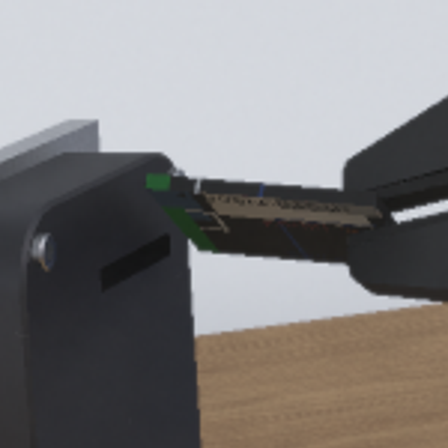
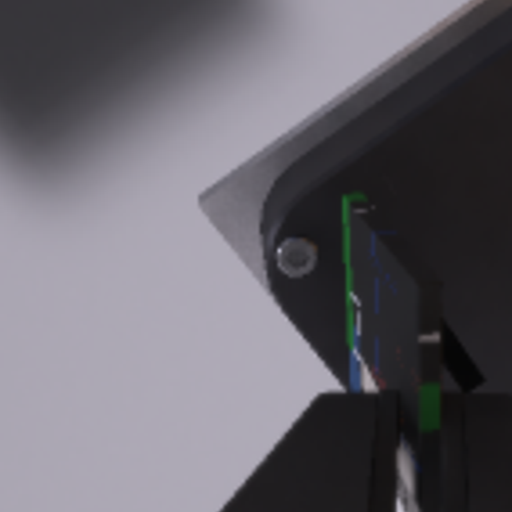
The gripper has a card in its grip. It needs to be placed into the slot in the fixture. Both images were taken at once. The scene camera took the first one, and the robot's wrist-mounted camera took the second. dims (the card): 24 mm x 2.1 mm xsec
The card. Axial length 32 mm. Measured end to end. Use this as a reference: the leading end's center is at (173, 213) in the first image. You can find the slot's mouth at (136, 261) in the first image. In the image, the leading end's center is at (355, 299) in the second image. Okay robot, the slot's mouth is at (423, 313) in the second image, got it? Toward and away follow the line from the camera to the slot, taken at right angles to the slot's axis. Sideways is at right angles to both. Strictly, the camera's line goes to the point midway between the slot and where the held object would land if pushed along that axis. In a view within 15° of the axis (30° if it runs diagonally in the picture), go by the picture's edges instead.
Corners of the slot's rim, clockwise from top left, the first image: (100, 269), (169, 231), (170, 255), (101, 293)
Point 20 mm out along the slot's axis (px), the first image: (276, 264)
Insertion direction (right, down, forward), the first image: [-0.89, 0.00, 0.46]
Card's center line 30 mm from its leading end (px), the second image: (424, 411)
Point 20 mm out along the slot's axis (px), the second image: (463, 386)
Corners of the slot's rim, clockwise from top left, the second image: (353, 238), (376, 221), (486, 380), (465, 395)
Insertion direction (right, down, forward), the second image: [-0.19, -0.45, 0.87]
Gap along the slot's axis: 2.8 mm
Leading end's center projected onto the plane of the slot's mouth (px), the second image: (352, 290)
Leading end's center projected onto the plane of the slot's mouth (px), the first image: (153, 213)

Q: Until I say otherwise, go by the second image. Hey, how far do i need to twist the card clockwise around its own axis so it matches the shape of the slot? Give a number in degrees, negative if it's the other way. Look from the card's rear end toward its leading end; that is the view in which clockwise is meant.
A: -32

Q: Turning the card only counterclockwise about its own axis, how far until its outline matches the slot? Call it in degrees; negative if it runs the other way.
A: 32

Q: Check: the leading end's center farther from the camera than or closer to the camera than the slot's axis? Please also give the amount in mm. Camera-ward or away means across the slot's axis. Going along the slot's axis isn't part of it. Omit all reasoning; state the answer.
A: Closer, 6.4 mm

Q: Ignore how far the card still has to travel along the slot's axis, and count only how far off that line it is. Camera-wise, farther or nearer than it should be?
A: Nearer

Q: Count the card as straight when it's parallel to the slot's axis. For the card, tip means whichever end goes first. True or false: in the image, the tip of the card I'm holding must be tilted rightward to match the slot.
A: True

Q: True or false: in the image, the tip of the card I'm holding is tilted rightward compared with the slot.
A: False

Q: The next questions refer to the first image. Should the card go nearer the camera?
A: Yes
